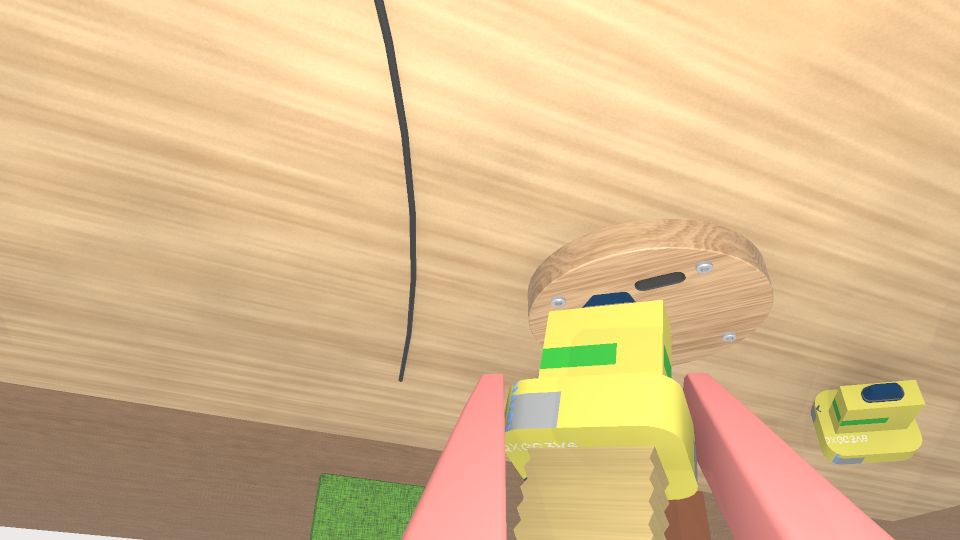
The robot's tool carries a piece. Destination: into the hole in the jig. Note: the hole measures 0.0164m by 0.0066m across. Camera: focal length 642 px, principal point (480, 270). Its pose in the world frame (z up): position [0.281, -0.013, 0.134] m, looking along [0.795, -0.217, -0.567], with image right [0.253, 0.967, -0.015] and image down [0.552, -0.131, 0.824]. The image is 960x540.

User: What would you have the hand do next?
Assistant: Tilt the piece's tail end 8° right and 11° away from the camera, pivoting on its tip. Roll it 3° counterclockwise, as seen from its tail end. Move the piece 15.2 mm right and 36.8 mm away from the camera. Then slide it straight in.
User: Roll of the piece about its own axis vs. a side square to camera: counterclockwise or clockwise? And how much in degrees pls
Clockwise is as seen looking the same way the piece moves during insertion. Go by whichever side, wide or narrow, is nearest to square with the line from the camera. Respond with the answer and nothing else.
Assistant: counterclockwise, 17°
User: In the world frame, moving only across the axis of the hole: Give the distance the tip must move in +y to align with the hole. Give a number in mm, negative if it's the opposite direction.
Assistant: 16.0
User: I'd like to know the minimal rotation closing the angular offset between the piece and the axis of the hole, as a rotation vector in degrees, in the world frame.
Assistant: [-8, 10, 0]
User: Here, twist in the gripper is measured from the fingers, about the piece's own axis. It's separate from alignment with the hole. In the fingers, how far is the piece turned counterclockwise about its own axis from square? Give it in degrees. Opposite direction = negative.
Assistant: 20
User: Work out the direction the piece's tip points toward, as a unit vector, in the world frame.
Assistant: [0.18, 0.14, -0.97]
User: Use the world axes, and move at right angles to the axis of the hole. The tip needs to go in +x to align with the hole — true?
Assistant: yes
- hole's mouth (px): (659, 281)
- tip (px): (610, 298)
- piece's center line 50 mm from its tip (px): (597, 463)
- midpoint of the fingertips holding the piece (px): (592, 400)
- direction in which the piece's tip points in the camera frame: [0.19, -0.72, 0.66]
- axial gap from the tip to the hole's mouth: 26.7 mm
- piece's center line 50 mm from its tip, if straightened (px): (632, 479)
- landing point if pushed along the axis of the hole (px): (602, 223)
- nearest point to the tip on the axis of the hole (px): (671, 351)
